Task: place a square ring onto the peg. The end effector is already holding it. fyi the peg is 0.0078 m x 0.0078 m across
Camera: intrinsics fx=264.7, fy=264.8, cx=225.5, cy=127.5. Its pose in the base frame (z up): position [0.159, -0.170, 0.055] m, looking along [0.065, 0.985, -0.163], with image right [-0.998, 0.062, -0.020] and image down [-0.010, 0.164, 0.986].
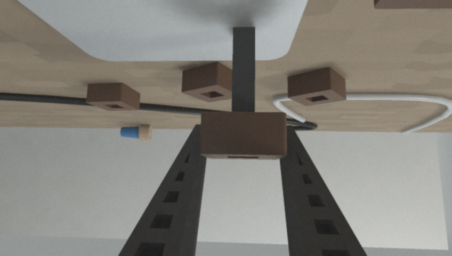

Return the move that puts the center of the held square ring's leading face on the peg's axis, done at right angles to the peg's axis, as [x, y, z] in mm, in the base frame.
[0.0, 1.0, 0.0]

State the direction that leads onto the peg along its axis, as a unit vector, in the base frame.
[0.00, 0.00, -1.00]
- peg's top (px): (243, 112)
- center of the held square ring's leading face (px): (243, 120)
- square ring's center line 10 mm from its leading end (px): (242, 149)
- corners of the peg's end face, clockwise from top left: (231, 110), (255, 110), (254, 115), (232, 115)
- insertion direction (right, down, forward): [0.02, -0.99, 0.16]
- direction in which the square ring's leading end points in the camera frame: [0.02, -0.99, 0.17]

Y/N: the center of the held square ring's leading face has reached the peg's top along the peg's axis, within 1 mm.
no
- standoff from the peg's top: 2.8 mm
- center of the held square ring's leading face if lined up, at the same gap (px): (243, 120)
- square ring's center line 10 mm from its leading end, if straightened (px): (242, 149)
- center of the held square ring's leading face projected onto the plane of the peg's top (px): (243, 112)
